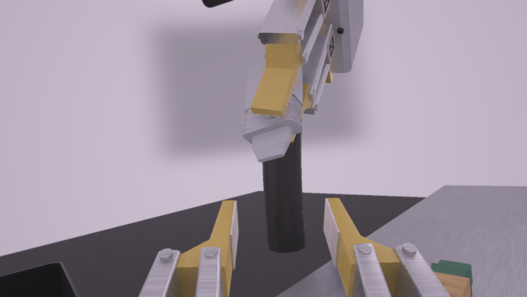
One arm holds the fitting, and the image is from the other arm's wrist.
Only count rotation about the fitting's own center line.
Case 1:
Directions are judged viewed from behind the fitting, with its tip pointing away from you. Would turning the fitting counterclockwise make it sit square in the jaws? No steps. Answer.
yes
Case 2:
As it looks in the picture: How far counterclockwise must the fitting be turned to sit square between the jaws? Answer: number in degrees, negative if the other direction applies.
-18
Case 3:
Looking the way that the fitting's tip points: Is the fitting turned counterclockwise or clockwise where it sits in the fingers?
clockwise
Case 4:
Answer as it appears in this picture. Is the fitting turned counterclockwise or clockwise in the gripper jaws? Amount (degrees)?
counterclockwise, 18 degrees
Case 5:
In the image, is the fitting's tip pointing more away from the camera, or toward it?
toward
